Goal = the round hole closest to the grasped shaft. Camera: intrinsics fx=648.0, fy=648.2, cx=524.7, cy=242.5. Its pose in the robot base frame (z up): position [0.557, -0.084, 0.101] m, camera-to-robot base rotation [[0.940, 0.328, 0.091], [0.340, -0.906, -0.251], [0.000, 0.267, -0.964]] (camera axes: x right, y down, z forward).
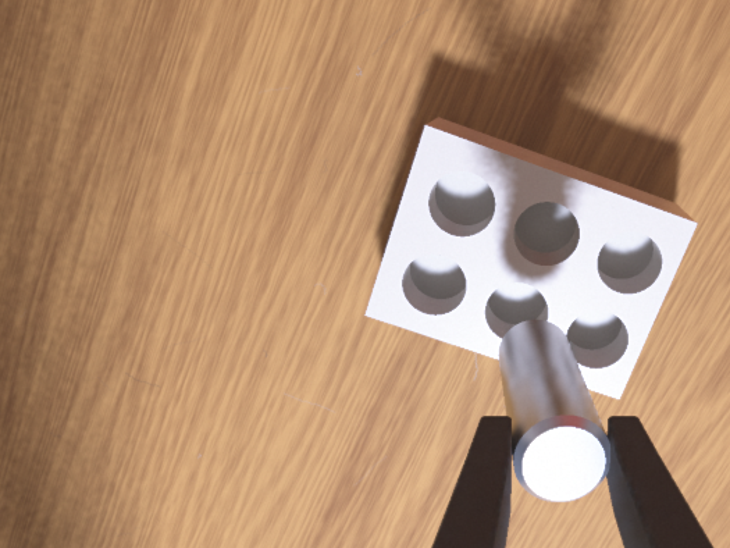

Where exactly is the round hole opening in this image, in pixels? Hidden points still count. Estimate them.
(516, 312)
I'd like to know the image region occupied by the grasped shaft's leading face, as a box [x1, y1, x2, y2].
[503, 323, 563, 377]
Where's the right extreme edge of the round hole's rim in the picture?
(548, 313)
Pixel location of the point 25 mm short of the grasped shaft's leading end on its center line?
(543, 386)
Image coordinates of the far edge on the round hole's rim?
(516, 342)
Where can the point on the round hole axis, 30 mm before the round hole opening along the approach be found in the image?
(515, 346)
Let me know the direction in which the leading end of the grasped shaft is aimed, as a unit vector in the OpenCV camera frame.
[-0.10, -0.26, 0.96]
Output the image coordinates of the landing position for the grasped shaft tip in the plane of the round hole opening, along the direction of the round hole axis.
(532, 313)
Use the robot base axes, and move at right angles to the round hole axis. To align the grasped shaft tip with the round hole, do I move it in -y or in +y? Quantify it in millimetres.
-y, 1.8 mm
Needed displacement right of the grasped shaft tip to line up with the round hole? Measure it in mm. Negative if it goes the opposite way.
-6.0
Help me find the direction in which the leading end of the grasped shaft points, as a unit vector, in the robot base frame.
[-0.09, -0.04, -0.99]
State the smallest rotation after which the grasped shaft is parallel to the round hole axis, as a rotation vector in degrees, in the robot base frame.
[2, -5, 0]
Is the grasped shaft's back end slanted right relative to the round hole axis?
Yes
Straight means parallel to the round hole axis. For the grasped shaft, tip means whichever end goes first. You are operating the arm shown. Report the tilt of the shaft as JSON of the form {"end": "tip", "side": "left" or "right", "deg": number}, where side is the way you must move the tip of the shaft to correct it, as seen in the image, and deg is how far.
{"end": "tip", "side": "right", "deg": 6}
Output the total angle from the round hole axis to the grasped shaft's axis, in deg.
6 deg
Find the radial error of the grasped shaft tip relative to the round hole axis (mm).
6.0 mm
